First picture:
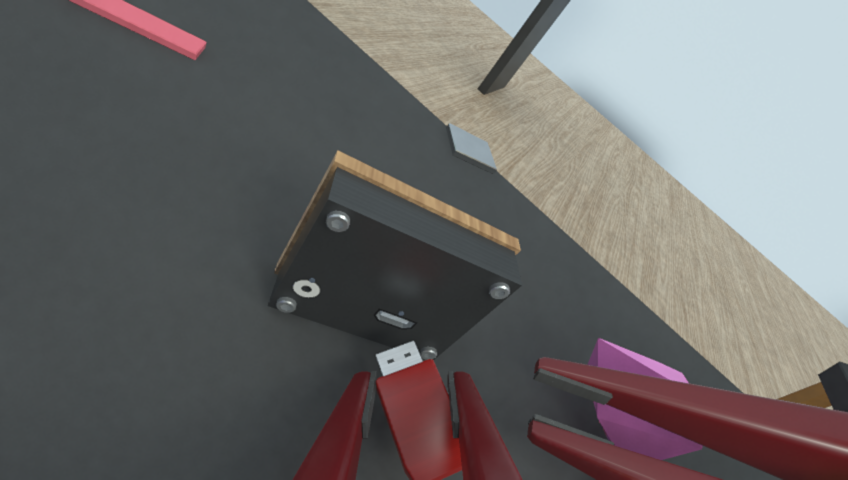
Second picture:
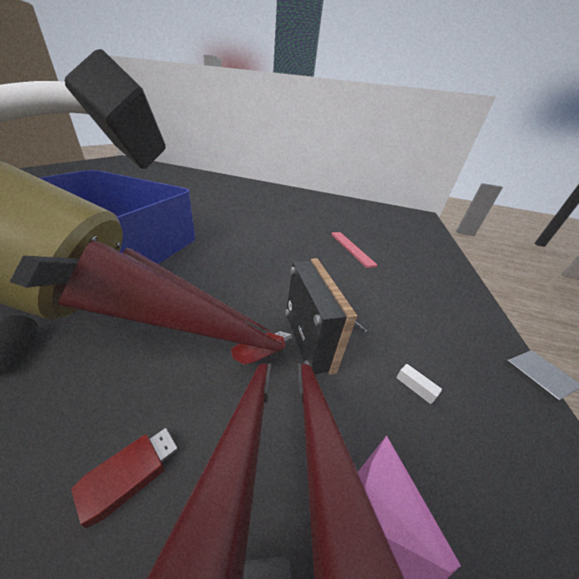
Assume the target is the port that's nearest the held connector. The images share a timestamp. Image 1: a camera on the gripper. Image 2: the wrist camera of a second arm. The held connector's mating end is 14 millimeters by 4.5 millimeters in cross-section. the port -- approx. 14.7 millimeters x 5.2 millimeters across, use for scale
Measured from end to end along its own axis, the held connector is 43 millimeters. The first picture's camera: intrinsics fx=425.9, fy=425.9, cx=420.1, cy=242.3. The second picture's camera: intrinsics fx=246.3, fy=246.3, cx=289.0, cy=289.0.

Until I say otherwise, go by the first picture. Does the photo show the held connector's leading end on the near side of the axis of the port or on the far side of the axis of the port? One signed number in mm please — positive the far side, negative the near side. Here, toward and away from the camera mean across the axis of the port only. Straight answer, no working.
-0.2
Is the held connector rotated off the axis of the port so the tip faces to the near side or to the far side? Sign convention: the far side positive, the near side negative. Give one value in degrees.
-6
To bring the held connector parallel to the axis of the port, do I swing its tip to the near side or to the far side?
far side
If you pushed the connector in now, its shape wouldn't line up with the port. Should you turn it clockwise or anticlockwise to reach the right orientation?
Turn it clockwise.
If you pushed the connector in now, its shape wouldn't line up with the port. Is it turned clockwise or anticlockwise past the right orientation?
It's turned anticlockwise past it.
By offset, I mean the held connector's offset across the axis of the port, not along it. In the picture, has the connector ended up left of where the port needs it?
No
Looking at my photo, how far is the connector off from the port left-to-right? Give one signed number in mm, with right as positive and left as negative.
+1.0 mm
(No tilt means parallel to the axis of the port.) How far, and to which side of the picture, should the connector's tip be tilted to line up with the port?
23° to the right
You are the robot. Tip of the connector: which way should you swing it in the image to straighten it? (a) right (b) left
a
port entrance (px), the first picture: (394,320)
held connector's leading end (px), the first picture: (395,350)
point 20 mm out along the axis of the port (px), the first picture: (390,368)
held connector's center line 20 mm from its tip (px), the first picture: (415,403)
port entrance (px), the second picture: (301,333)
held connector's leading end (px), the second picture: (286,335)
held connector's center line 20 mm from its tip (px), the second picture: (265,344)
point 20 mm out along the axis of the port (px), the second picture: (276,336)
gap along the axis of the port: 12.8 mm
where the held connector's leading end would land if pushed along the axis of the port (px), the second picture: (301,333)
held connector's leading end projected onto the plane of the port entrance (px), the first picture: (396,320)
